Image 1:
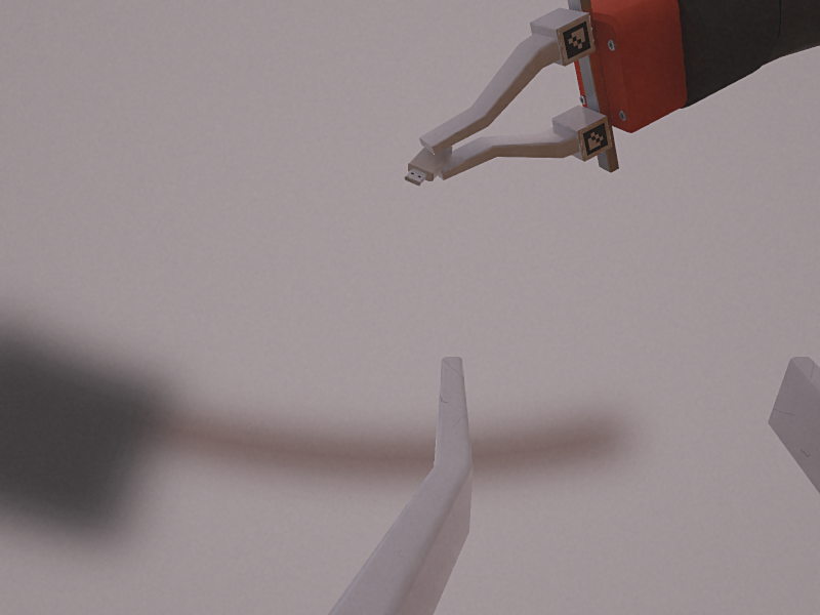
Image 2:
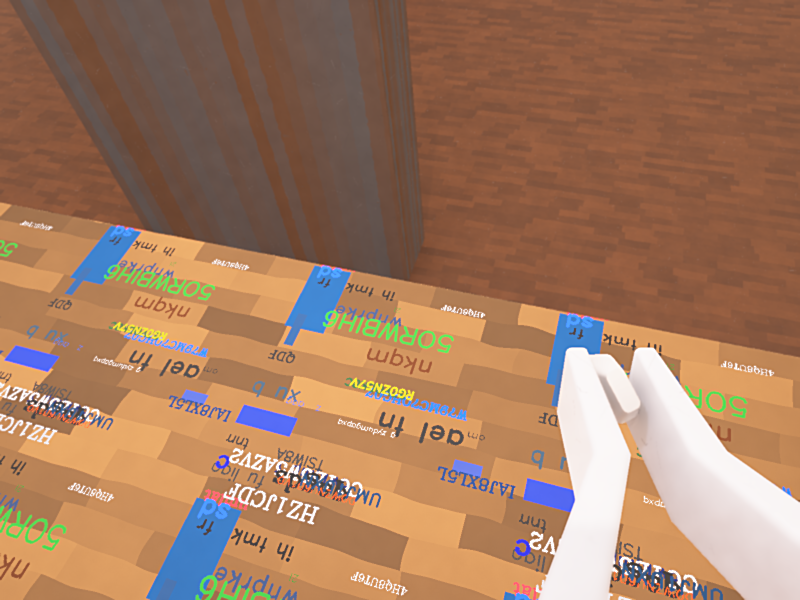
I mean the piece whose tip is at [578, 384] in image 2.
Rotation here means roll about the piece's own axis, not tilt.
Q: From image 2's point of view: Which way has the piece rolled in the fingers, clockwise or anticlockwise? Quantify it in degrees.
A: anticlockwise, 27°

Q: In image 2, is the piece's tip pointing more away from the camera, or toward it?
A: away

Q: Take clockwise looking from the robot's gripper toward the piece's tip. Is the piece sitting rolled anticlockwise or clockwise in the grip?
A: anticlockwise

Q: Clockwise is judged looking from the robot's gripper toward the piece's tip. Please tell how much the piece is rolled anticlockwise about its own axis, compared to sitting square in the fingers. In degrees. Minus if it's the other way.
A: 27

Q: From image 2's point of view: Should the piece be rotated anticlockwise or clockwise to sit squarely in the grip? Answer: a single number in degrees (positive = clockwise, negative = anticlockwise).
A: 27
